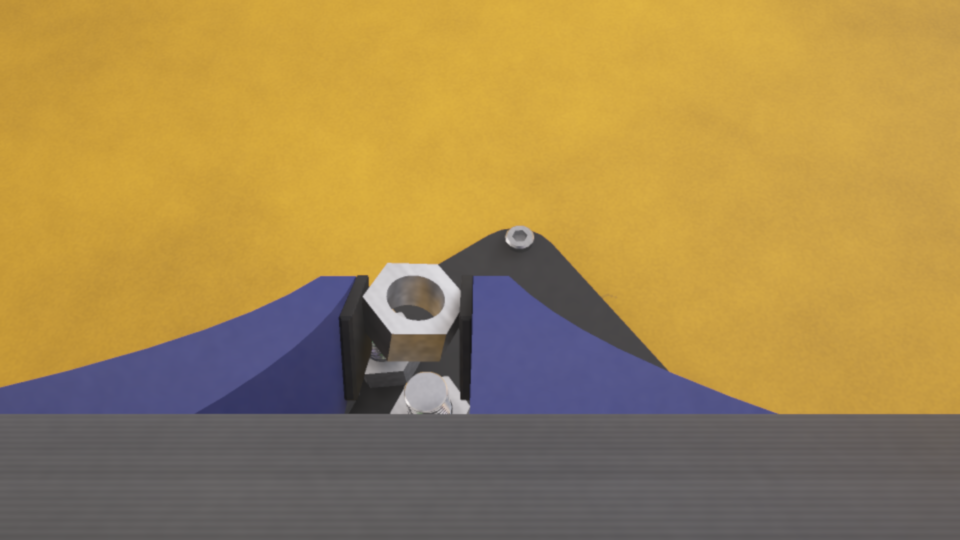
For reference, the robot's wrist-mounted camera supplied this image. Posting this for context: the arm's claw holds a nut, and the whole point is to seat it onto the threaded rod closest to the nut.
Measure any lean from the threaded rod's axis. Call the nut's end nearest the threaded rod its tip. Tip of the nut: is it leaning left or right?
Left.
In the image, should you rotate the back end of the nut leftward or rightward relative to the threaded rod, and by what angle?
Leftward, 15°
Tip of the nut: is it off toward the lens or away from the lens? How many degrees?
Toward the lens, 7°
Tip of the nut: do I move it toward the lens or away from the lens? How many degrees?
Away from the lens, 7°
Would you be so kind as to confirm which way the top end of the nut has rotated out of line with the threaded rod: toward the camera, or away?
Away
